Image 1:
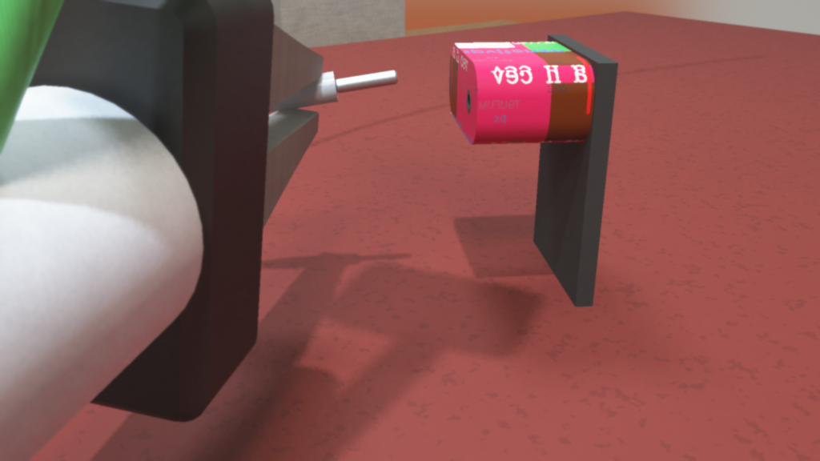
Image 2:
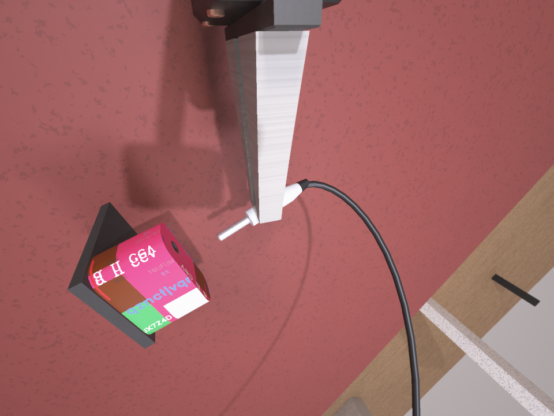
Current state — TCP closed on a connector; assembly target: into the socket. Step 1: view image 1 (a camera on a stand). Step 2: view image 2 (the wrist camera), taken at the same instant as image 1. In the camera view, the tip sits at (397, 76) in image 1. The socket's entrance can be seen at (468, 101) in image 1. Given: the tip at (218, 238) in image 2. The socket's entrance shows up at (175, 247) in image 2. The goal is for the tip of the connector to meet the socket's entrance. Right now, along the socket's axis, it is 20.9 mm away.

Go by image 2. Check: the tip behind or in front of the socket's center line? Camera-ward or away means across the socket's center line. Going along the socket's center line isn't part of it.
In front
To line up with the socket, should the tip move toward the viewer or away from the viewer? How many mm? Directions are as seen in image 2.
4 mm away
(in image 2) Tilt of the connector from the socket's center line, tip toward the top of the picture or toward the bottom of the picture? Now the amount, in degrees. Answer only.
4.4° down
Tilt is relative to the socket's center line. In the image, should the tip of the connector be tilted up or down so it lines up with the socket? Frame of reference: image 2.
up
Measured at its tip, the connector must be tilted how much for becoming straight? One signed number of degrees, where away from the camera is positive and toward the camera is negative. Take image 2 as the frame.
+6.8°
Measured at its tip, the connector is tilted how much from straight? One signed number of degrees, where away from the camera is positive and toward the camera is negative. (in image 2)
-6.8°
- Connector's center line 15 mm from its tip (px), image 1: (345, 85)
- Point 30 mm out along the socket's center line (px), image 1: (366, 103)
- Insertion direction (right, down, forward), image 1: [0.99, -0.04, 0.10]
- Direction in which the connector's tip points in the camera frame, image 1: [0.99, -0.17, 0.04]
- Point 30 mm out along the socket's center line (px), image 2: (229, 218)
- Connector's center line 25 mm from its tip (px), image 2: (260, 211)
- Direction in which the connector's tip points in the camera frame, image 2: [-0.81, 0.52, -0.27]
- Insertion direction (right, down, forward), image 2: [-0.87, 0.46, -0.16]
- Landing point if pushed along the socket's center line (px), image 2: (178, 259)
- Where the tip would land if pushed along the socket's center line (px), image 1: (468, 75)
